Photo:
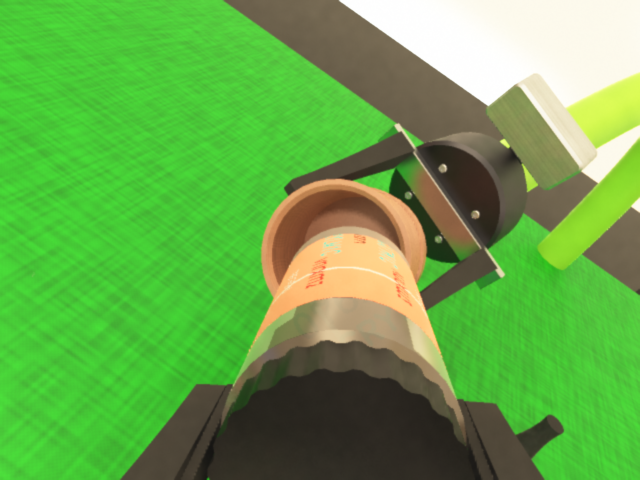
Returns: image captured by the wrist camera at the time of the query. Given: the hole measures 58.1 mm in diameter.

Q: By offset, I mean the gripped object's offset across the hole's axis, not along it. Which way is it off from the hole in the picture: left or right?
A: Right

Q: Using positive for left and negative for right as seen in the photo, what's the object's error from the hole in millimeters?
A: -10.2 mm

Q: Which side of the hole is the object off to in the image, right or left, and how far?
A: Right, 10.2 mm

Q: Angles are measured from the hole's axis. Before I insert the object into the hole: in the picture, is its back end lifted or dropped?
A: Dropped

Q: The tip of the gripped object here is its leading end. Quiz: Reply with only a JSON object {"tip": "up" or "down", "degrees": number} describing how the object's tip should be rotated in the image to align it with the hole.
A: {"tip": "down", "degrees": 12}

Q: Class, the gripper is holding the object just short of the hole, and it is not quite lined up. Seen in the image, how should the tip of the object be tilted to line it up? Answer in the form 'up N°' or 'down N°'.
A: down 12°

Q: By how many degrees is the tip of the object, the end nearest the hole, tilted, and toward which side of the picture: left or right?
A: 11° to the left

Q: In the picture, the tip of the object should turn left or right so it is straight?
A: right

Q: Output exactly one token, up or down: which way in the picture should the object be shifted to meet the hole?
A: up
